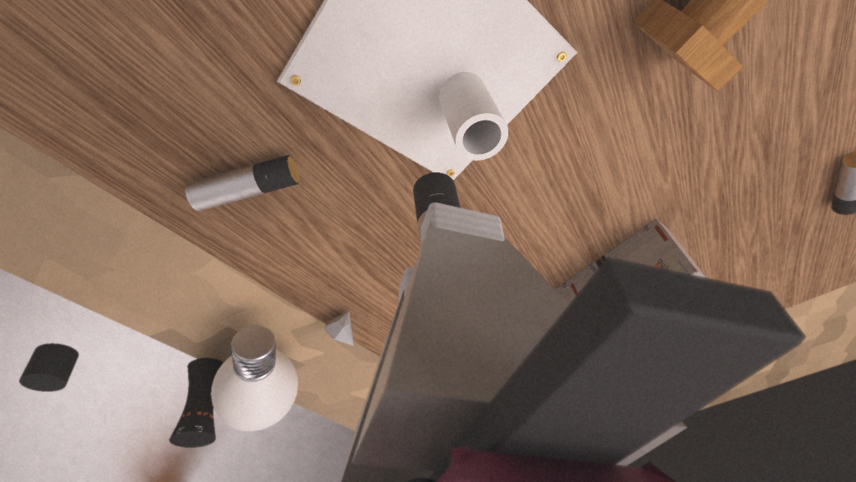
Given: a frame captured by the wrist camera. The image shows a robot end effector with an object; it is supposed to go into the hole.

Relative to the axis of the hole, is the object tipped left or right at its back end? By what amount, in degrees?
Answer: left, 3°
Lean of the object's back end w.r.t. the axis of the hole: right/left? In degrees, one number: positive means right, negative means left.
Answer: -3
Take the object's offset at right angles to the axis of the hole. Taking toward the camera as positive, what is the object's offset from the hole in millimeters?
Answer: 11.1 mm
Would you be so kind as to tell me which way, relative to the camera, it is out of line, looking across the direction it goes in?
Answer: Toward the camera
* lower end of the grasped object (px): (434, 188)
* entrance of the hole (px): (482, 137)
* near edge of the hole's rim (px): (477, 121)
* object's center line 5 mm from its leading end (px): (435, 198)
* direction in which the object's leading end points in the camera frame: [-0.11, -0.72, 0.69]
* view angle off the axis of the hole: 37°
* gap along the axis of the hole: 31.4 mm
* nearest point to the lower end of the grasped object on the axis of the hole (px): (504, 187)
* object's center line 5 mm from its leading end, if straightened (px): (436, 198)
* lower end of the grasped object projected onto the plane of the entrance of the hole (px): (419, 137)
